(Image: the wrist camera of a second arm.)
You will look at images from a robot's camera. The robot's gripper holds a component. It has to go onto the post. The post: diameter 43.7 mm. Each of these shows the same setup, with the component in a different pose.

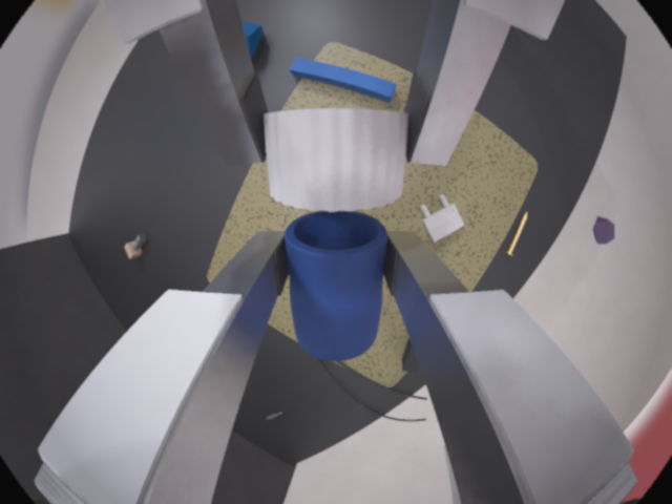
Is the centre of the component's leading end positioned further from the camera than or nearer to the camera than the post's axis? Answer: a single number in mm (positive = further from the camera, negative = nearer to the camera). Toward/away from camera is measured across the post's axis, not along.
0
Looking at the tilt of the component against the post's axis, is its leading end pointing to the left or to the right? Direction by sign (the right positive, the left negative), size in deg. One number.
0
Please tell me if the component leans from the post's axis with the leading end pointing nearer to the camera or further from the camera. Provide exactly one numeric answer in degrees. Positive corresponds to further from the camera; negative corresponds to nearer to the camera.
0
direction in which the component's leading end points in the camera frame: [0.00, 0.85, 0.53]

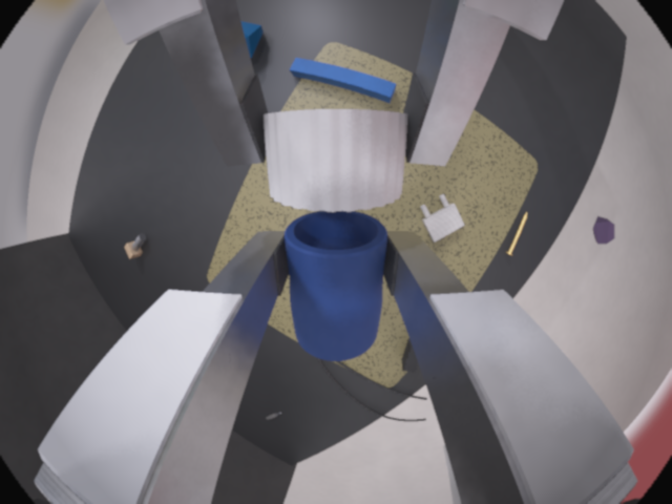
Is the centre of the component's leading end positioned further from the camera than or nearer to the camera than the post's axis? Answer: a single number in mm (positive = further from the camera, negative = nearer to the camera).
0
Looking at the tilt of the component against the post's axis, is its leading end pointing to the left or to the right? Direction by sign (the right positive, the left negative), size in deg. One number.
0
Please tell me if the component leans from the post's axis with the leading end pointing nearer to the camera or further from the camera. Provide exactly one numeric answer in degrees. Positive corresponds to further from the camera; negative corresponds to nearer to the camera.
0
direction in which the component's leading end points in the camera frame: [0.00, 0.85, 0.53]

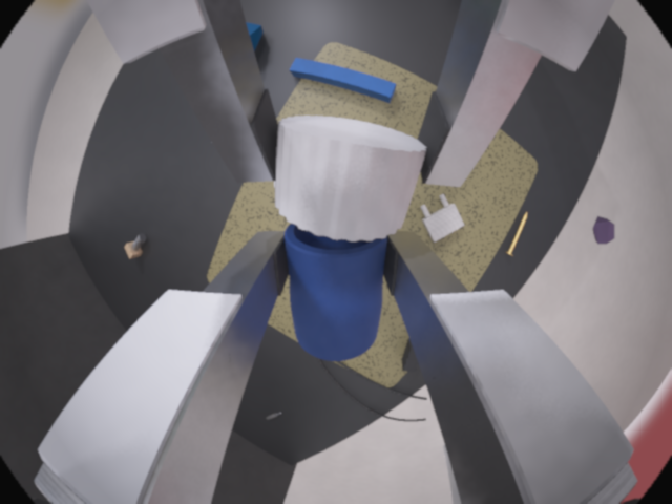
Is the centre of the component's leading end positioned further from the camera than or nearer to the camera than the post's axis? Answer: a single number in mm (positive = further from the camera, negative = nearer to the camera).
-2
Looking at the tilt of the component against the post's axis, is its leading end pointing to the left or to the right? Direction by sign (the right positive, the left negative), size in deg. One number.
-9
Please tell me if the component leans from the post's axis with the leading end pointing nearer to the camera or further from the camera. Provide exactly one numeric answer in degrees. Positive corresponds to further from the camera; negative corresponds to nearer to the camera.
7
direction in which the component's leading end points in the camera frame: [-0.15, 0.77, 0.62]

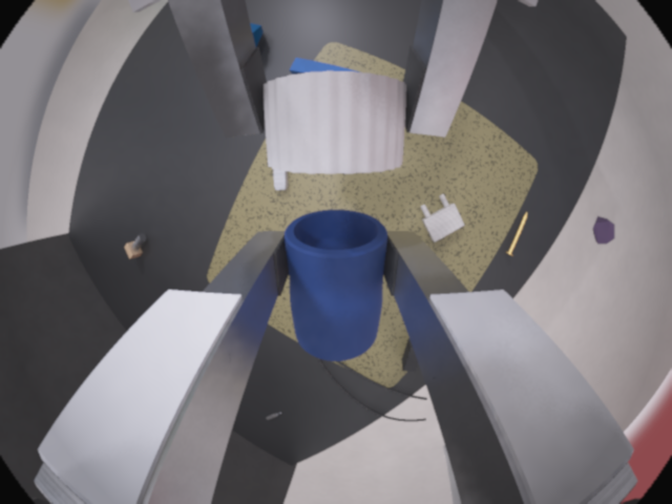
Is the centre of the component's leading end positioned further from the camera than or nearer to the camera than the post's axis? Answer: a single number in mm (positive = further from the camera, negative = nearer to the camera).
2
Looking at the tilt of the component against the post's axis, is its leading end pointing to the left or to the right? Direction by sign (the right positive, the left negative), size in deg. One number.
0
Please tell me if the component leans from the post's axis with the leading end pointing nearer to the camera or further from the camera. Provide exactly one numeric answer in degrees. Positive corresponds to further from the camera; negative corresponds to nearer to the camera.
-1
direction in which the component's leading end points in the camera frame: [0.00, 0.85, 0.52]

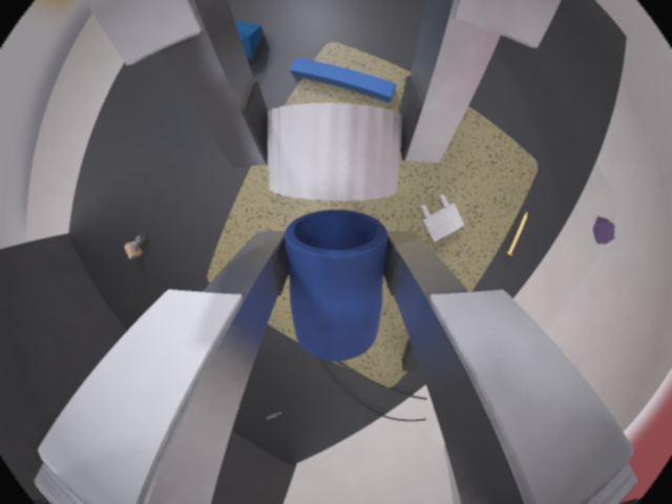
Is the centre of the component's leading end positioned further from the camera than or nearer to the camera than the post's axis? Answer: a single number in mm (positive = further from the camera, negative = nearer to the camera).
4
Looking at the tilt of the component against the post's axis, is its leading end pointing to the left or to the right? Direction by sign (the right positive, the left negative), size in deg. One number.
-2
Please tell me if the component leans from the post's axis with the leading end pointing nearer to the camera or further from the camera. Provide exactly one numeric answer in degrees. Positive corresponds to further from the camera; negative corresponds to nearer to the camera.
-6
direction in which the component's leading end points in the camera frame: [-0.03, 0.90, 0.44]

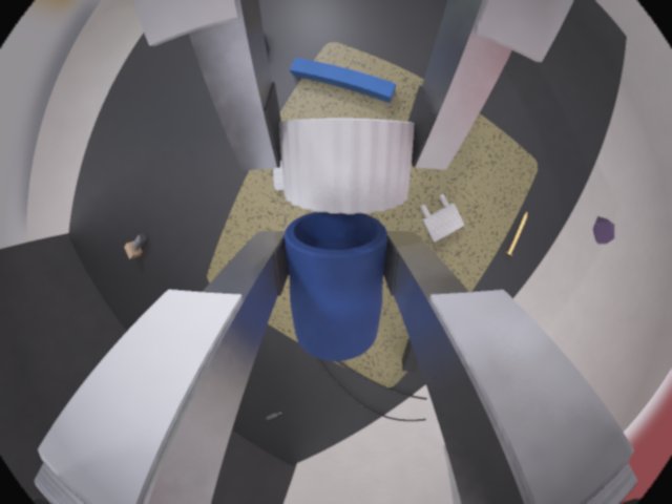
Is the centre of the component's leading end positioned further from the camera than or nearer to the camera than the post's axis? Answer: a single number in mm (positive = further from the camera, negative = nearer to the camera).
6
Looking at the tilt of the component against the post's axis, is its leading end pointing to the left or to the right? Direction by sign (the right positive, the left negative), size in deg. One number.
0
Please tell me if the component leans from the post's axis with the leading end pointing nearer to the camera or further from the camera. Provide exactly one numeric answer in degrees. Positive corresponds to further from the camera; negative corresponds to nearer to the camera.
0
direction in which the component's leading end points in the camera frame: [0.00, 0.85, 0.53]

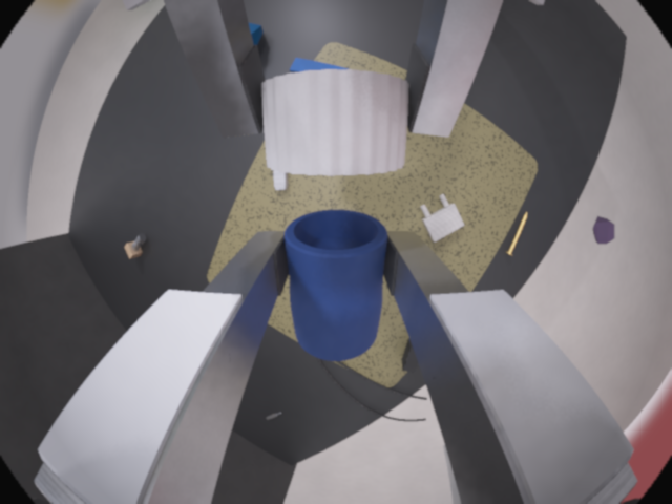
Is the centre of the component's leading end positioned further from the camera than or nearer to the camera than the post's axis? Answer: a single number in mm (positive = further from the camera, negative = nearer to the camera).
0
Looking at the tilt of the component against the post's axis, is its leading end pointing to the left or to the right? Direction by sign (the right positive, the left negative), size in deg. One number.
0
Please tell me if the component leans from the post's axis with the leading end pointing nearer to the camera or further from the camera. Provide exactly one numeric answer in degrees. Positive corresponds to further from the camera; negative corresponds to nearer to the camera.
0
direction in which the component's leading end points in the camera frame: [0.00, 0.85, 0.53]

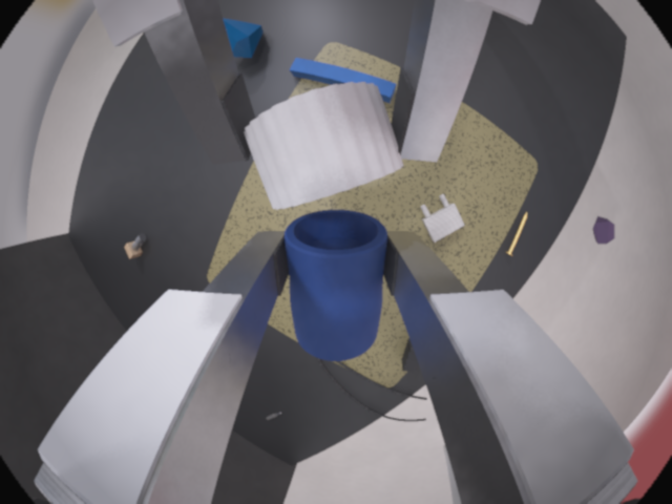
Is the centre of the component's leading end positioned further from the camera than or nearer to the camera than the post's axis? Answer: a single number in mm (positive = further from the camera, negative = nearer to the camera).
-3
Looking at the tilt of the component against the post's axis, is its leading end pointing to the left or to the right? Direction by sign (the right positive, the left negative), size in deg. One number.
18
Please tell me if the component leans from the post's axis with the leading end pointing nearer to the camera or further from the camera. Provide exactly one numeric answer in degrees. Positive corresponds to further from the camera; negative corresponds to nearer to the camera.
-10
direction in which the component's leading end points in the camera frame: [0.32, 0.88, 0.36]
